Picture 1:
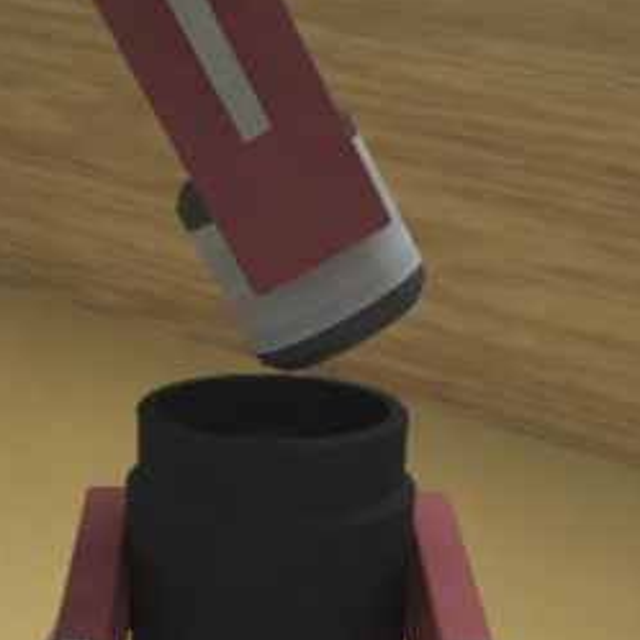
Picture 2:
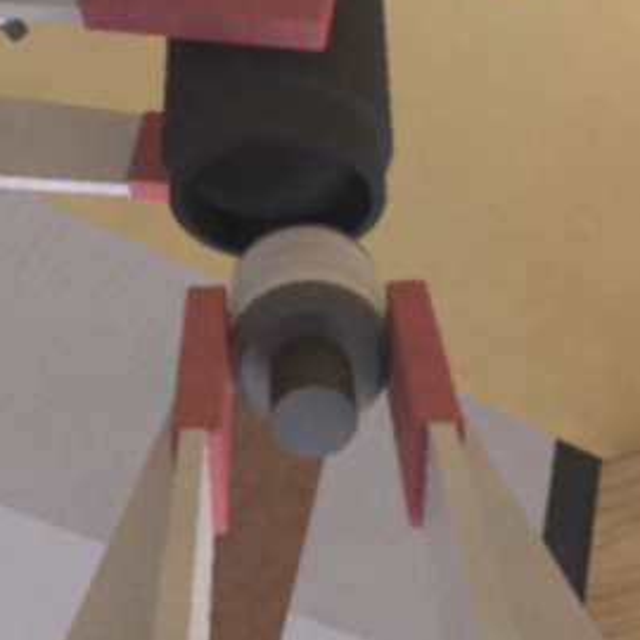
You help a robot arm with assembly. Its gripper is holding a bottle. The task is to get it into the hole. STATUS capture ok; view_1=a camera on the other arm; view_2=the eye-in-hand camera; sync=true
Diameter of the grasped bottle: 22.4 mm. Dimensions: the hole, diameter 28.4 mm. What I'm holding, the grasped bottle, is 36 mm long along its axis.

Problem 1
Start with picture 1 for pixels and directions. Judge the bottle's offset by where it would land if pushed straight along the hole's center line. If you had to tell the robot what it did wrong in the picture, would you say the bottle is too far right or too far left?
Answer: I'd say it's too far right.

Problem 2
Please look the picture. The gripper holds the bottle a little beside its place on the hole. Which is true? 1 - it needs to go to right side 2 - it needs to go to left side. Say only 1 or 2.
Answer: 2

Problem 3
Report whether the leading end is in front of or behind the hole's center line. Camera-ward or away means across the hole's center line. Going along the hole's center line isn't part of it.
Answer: behind

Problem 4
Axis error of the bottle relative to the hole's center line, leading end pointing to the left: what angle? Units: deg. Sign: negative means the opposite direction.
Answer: -30

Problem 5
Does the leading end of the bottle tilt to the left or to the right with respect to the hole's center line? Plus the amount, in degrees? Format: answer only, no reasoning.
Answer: right, 30°

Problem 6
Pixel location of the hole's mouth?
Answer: (272, 405)

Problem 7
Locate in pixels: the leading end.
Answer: (349, 331)

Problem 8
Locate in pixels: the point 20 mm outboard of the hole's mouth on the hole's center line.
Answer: (277, 234)

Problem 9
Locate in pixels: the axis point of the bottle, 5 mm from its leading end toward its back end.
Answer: (330, 294)

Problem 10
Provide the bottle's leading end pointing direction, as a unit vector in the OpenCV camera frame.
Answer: [0.49, 0.81, 0.32]

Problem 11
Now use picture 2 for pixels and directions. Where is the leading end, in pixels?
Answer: (304, 283)

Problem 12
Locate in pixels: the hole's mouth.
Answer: (277, 204)

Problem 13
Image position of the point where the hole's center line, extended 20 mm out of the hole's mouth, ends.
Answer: (278, 321)

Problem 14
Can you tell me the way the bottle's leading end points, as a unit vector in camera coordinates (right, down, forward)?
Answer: [-0.01, -0.52, 0.85]

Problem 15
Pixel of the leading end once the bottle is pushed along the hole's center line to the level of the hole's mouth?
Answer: (303, 238)

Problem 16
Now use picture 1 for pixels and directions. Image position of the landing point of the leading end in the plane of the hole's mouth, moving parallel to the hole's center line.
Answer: (346, 398)
